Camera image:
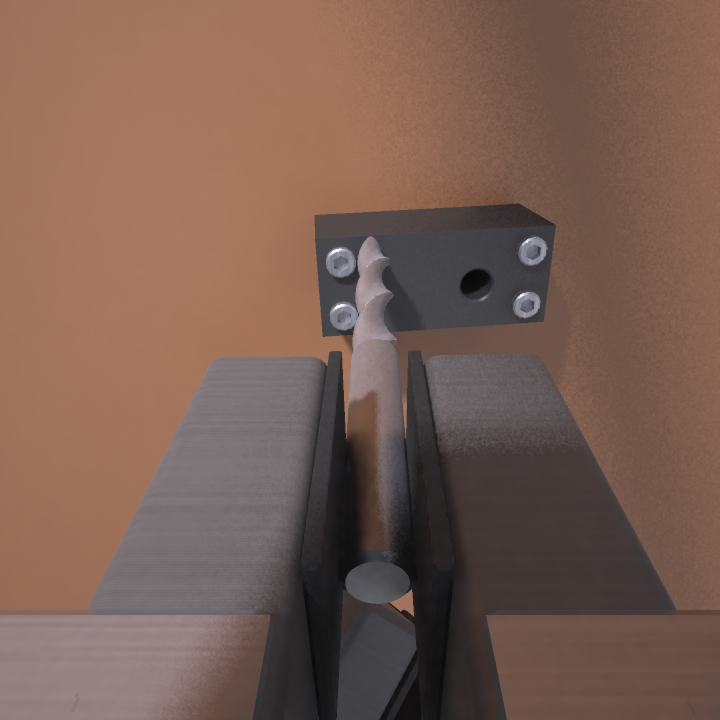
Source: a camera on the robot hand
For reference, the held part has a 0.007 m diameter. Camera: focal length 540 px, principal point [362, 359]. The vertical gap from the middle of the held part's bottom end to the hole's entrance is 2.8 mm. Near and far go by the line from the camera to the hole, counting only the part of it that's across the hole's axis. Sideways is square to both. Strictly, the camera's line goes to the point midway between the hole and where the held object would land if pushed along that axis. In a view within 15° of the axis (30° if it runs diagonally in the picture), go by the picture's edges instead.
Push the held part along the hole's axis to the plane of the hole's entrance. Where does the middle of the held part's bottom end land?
[372, 247]

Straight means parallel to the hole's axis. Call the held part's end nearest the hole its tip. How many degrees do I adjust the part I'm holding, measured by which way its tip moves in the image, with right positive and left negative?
-6°

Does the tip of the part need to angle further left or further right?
Further left

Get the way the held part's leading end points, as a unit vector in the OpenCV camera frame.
[0.02, -0.51, 0.86]

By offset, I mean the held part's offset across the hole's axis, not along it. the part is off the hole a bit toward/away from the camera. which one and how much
toward, 22.1 mm

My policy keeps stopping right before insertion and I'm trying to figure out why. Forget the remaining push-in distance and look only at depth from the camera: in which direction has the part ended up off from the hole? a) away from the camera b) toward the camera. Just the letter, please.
b

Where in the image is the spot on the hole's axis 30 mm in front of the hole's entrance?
[519, 337]

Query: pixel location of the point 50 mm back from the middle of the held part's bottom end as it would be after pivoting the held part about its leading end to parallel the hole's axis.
[409, 348]

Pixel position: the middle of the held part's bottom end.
[373, 251]

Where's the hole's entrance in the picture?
[476, 285]
